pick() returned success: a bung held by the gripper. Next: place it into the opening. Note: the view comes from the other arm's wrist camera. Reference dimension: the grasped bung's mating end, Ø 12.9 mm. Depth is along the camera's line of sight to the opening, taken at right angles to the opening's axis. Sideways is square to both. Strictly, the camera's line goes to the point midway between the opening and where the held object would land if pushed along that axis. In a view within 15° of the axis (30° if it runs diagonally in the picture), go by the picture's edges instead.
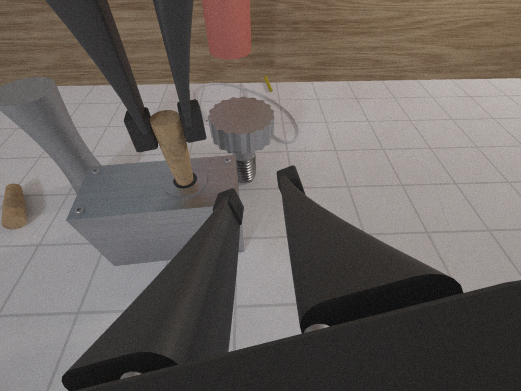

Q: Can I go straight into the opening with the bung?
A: Yes. It's lined up and straight, so slide it straight in.
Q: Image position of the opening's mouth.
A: (185, 179)
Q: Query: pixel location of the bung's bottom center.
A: (184, 179)
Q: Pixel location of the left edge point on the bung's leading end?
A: (176, 181)
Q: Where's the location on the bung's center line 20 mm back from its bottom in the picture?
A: (176, 153)
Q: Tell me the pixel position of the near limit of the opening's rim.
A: (187, 187)
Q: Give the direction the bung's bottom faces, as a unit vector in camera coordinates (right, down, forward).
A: [-0.01, 0.64, 0.77]
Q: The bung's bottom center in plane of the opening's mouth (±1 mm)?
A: yes
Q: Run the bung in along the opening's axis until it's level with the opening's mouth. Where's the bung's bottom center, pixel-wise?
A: (184, 179)
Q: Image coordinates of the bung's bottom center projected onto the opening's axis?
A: (185, 179)
